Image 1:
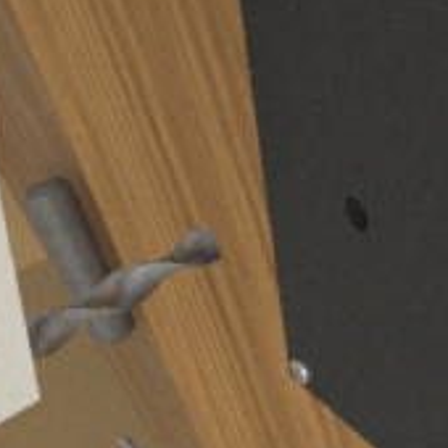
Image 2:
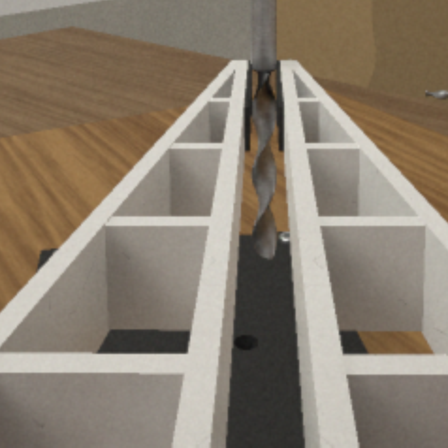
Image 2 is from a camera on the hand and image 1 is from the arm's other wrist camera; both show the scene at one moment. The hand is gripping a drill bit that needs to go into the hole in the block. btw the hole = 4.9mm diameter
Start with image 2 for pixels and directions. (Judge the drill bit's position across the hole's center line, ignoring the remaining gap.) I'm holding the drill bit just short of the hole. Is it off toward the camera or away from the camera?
It's off toward the camera.

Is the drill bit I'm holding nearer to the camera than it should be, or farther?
It's nearer than it should be.

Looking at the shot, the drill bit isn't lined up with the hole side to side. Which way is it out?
Right

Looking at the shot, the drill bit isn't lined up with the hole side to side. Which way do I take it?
Left
